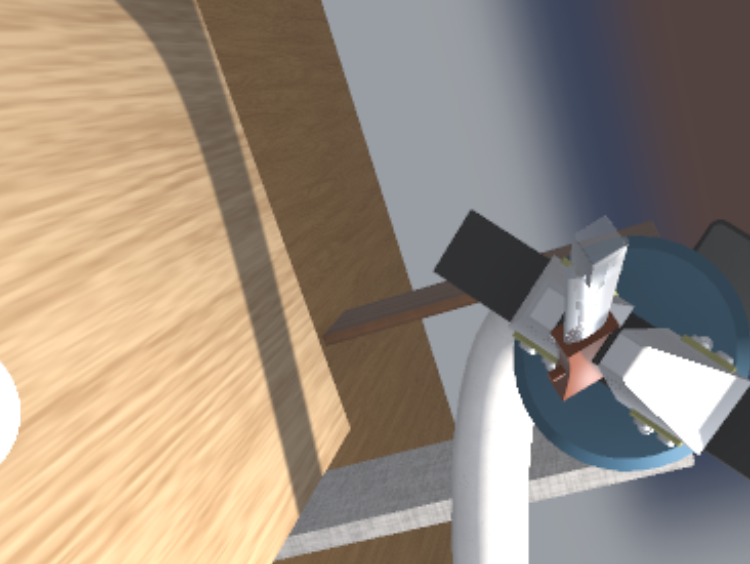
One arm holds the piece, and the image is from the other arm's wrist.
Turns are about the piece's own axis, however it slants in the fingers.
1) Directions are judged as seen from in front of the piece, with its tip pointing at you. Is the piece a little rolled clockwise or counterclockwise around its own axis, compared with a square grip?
clockwise
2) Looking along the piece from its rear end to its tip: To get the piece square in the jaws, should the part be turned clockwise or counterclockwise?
clockwise
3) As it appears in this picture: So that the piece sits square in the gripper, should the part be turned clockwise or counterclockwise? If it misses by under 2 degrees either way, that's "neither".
counterclockwise
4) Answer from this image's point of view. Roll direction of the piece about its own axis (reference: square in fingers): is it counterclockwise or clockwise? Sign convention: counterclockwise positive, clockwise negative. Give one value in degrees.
-23
